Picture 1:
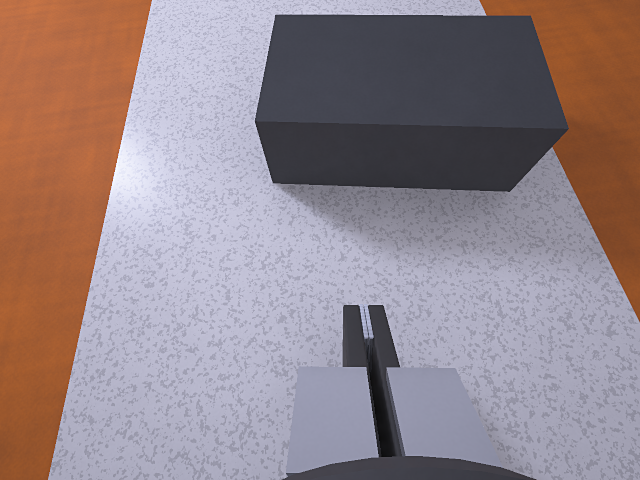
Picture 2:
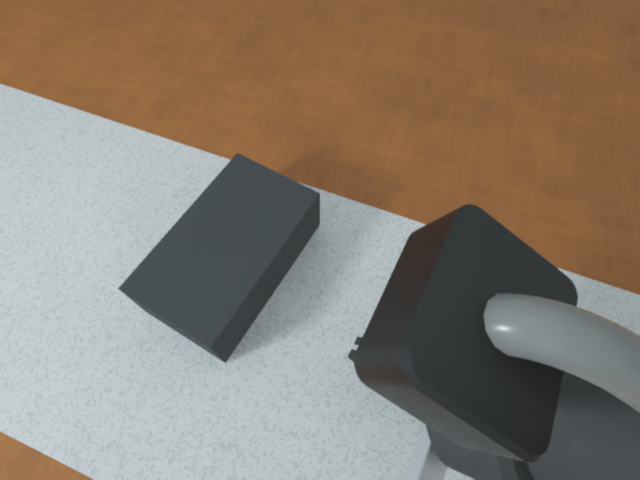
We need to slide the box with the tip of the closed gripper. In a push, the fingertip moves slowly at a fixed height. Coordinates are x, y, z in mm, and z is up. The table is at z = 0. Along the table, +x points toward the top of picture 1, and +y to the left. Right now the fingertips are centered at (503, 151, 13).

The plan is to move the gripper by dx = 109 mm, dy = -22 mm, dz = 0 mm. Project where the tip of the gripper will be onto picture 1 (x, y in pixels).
(397, 88)

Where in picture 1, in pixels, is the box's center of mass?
(394, 104)

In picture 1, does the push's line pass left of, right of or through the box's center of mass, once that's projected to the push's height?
Through it

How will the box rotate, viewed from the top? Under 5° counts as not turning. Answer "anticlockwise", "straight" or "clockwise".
straight
